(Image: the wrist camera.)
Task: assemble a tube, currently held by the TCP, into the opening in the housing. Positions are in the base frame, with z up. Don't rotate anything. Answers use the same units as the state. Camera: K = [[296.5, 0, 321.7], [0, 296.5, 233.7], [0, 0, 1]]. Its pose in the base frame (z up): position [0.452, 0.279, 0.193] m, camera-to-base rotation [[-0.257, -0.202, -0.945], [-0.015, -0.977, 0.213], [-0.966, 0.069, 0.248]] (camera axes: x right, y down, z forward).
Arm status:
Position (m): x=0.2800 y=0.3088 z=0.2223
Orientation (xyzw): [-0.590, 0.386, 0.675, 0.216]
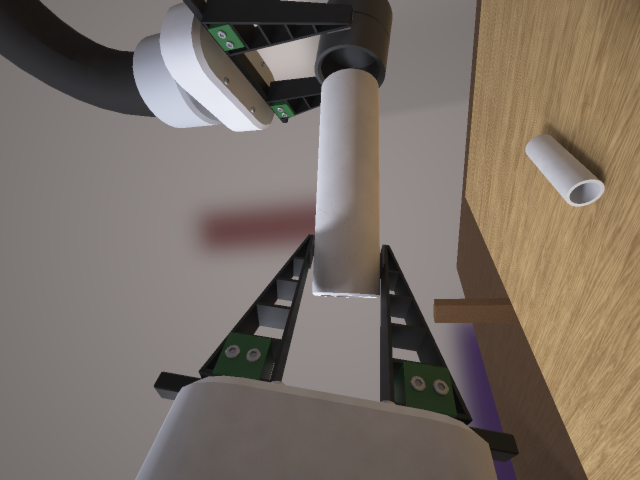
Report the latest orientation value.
[-0.590, 0.386, 0.675, 0.216]

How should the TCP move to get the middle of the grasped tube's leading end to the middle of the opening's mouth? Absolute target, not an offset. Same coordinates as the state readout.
x=0.2795 y=0.3218 z=0.2222
